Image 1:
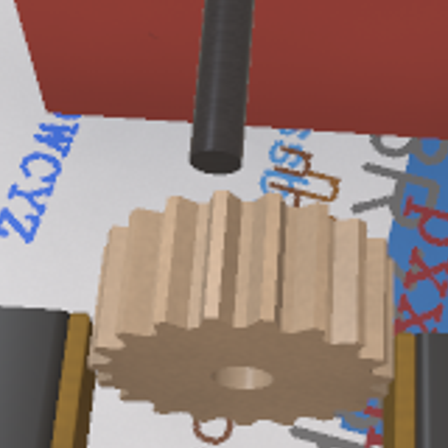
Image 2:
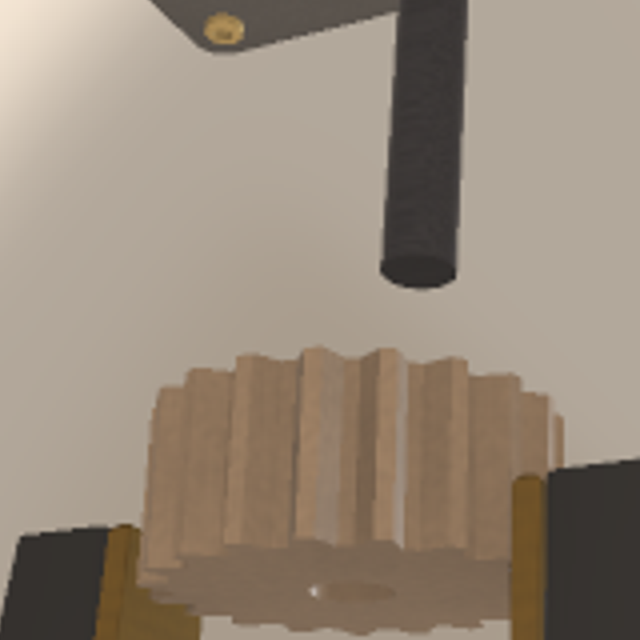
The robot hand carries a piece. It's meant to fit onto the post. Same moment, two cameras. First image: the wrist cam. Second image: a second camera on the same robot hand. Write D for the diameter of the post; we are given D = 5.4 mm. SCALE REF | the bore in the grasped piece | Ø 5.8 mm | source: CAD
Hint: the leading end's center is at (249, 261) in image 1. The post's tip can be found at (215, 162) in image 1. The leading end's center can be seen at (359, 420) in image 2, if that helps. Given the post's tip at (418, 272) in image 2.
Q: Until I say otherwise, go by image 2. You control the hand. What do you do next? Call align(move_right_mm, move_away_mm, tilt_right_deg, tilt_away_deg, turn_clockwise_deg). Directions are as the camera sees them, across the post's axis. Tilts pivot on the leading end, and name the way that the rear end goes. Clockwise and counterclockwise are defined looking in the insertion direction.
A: align(3.5, -2.2, -2, -3, 0)

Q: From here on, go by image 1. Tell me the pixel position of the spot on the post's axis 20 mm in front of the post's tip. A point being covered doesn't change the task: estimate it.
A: (199, 353)

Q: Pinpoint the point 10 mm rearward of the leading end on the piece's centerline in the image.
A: (243, 358)

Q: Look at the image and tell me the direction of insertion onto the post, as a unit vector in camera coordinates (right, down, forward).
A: [0.03, -0.90, 0.44]

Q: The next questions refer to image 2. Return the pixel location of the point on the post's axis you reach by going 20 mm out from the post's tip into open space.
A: (403, 546)

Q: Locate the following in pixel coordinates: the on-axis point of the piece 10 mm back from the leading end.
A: (353, 563)

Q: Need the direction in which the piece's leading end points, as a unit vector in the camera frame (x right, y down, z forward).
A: [0.01, -0.92, 0.38]

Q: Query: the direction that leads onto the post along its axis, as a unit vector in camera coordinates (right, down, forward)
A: [0.03, -0.90, 0.44]

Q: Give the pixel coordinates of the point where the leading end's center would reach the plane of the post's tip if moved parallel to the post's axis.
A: (368, 283)

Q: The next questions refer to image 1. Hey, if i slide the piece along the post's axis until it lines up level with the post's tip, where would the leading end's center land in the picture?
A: (256, 164)
